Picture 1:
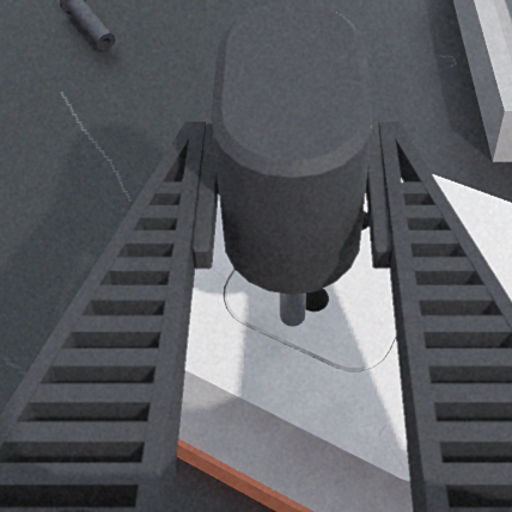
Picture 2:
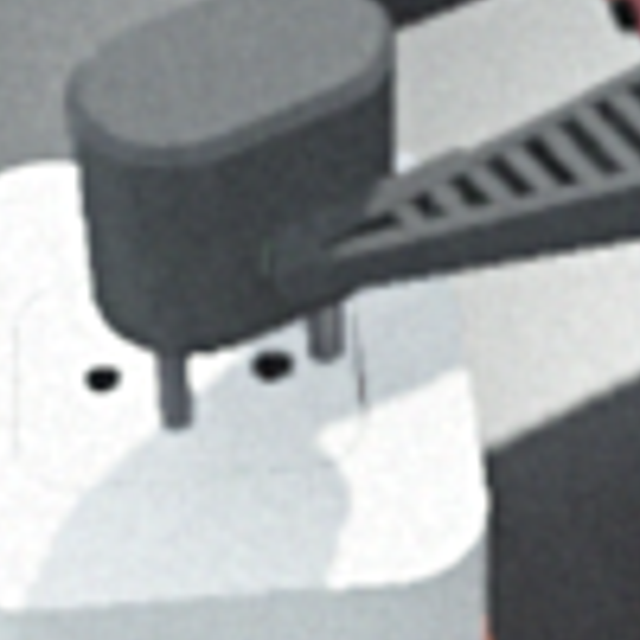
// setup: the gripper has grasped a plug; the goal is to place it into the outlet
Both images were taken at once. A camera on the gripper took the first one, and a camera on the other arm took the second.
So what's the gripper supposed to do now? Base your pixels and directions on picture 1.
Roll the plug 27° clockwise, as seen from its upper end. Move the plug 0.8 cm right and 0.4 cm away from the camera. Then slide it straight in.
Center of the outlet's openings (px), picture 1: [336, 257]
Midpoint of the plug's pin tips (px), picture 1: [292, 267]
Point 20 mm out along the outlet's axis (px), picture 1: [339, 187]
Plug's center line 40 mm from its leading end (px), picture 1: [292, 113]
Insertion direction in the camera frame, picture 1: [0.01, 0.75, 0.66]
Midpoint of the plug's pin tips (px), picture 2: [252, 386]
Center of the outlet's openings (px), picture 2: [187, 372]
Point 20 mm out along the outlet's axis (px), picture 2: [173, 247]
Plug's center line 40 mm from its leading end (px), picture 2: [234, 118]
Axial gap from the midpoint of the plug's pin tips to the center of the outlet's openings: 0.3 cm
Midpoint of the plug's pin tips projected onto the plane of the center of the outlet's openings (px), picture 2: [253, 403]
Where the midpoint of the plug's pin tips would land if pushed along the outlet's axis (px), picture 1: [292, 276]
